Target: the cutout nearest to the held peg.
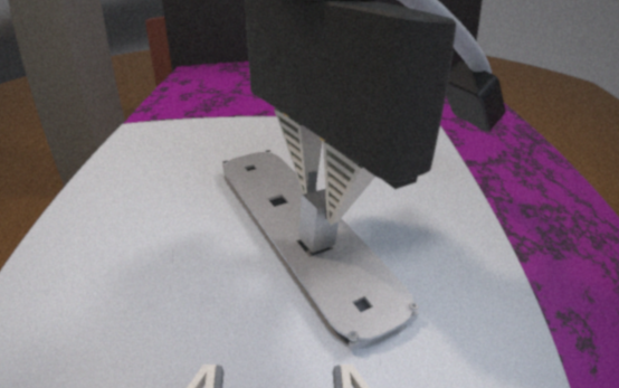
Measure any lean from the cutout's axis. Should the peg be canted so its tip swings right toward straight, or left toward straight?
Right
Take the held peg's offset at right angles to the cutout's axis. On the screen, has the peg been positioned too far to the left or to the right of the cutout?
It has been positioned too far to the right.
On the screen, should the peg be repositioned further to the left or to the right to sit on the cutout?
It should be repositioned further to the left.
